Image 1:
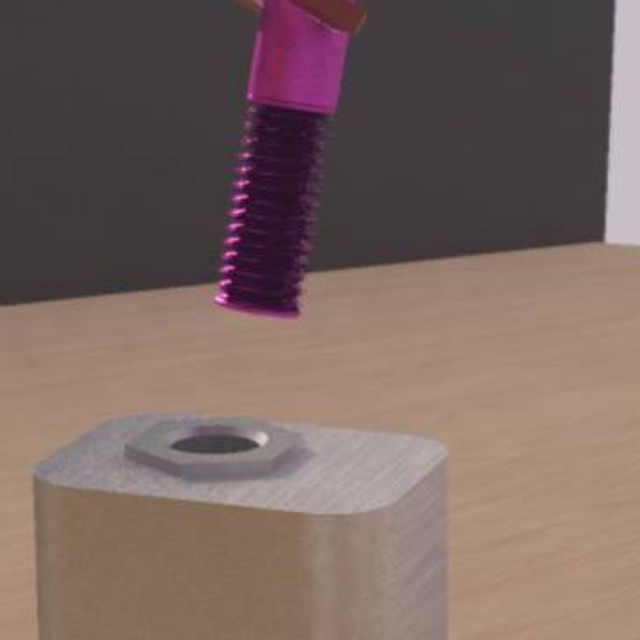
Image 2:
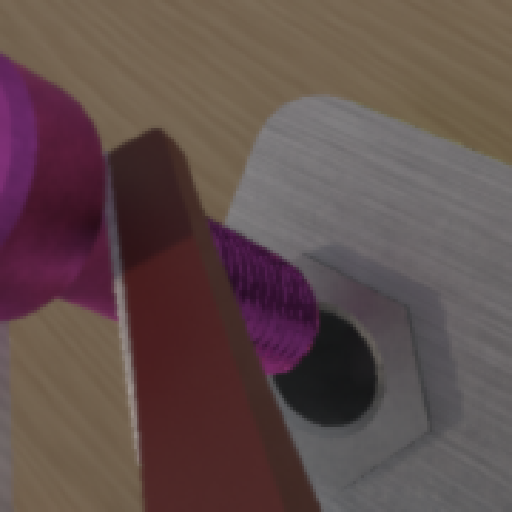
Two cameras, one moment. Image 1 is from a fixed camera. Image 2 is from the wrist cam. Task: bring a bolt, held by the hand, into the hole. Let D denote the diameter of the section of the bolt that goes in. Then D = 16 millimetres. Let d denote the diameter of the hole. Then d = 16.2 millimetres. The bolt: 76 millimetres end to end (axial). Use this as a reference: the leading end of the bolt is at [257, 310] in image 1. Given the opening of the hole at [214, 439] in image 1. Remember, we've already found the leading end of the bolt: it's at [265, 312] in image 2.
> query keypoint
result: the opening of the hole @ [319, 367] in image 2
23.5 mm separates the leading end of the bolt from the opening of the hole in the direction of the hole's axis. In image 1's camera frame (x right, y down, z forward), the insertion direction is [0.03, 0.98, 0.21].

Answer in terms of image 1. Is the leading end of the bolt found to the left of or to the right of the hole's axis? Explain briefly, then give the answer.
Leading end at [257, 310], hole at [214, 439]
Gap along the axis ≈ 23.5 mm
Pushed straight in, it lands at [259, 438]
Its miss has a component of 44.4 px to the right
Scale that way ≈ 5.61 px/mm
Offset = 44.4 / 5.61 = 7.9 mm
Final answer: right

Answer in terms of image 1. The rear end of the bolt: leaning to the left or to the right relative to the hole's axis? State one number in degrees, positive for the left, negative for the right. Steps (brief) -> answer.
Leading end at [257, 310]
50 mm back along its center line: [303, 29]
If it were straight, that would be at [252, 27]
The difference has a component of 51.5 px to the right
At about 5.78 px/mm, that's 51.5 / 5.78 = 8.9 mm
Its rear end leans asin(8.9 / 50) = 10° that way, so its leading end points to the left
Final answer: -10

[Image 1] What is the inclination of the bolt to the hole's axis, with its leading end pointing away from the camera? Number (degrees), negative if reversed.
-7
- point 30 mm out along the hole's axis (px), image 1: [211, 275]
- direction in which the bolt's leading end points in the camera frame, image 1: [-0.15, 0.98, 0.10]
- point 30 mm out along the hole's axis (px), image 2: [253, 378]
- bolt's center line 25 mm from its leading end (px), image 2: [178, 273]
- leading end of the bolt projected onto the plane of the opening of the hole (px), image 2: [314, 311]

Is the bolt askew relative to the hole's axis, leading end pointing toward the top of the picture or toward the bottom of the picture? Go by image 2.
down

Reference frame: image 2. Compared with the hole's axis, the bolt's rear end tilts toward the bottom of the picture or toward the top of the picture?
up
